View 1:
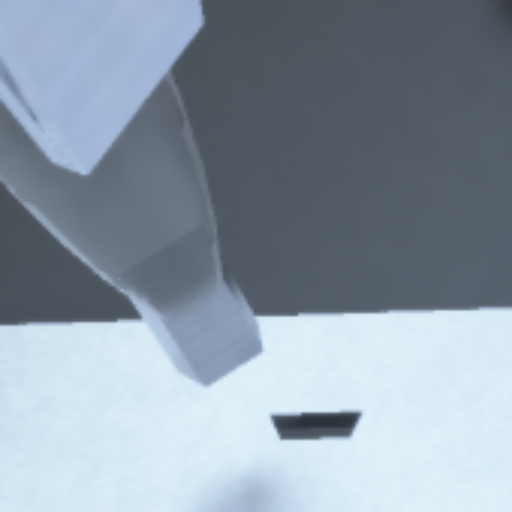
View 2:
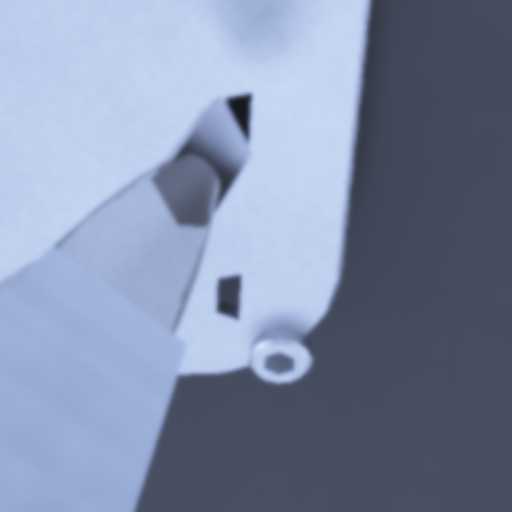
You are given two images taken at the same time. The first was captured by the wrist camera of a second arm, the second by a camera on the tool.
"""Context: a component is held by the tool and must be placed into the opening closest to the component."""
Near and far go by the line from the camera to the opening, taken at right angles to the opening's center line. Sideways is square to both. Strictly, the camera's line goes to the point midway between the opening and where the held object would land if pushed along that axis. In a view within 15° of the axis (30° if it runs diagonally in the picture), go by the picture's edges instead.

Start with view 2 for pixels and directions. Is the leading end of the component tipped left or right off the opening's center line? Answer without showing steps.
Right
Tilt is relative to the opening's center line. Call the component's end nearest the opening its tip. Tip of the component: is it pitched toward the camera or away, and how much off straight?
Away, 5°
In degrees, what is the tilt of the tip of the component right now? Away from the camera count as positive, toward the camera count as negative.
+5°
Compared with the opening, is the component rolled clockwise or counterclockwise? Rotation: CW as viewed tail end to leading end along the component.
Counterclockwise
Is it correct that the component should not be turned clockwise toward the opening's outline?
No
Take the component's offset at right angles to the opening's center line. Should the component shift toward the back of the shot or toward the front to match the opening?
Toward the back
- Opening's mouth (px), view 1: [316, 425]
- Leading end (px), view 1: [227, 359]
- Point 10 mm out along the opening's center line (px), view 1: [294, 336]
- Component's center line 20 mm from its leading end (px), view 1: [125, 192]
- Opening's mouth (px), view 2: [237, 118]
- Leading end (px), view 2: [226, 126]
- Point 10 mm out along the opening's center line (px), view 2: [218, 185]
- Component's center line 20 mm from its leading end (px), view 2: [140, 251]
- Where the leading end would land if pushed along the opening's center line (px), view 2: [241, 77]
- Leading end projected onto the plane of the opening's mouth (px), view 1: [246, 427]
